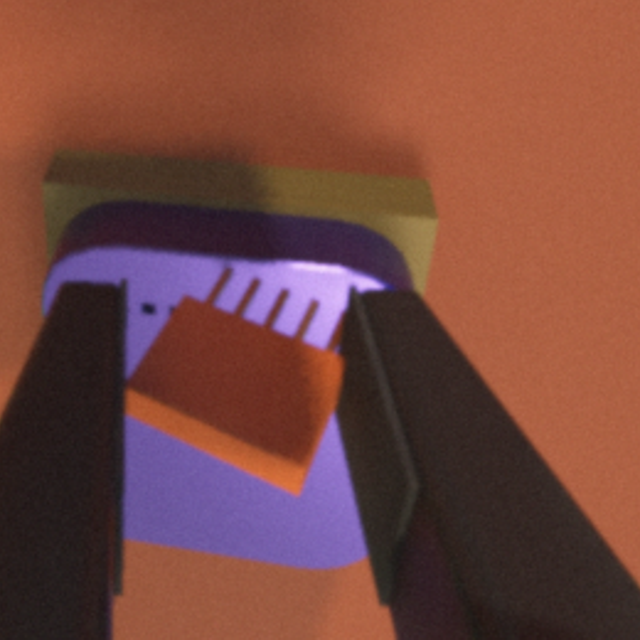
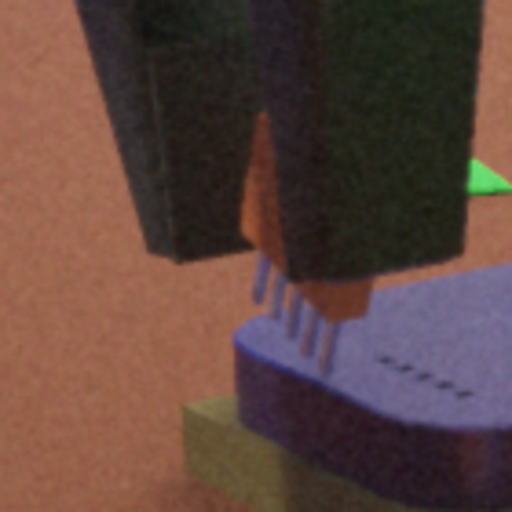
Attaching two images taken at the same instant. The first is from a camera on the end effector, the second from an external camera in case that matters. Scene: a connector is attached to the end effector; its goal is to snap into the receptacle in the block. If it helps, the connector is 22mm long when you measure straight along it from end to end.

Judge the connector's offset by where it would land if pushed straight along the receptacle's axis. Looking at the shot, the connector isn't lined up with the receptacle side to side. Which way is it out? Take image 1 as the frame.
Right

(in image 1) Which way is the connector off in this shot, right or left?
It's off to the right.

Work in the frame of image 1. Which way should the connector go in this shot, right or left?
It should go left.

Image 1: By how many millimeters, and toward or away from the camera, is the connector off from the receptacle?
8.0 mm toward the camera.

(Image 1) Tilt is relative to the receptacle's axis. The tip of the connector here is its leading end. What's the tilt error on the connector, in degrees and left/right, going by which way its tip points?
19.3° right

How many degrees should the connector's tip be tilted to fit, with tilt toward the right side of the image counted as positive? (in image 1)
-19.3°

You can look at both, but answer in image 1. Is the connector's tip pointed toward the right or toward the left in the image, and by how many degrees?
Toward the right, 19.3°
